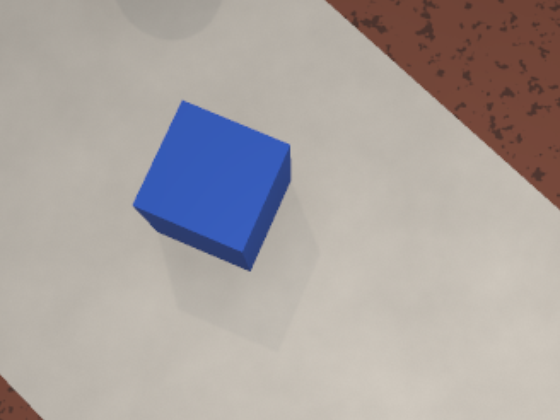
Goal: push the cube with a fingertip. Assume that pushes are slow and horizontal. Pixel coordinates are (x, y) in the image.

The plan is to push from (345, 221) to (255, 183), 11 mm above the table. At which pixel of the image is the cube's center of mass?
(218, 191)

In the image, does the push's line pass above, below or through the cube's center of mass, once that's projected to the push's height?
Above it

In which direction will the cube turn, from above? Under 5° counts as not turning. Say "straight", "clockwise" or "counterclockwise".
counterclockwise
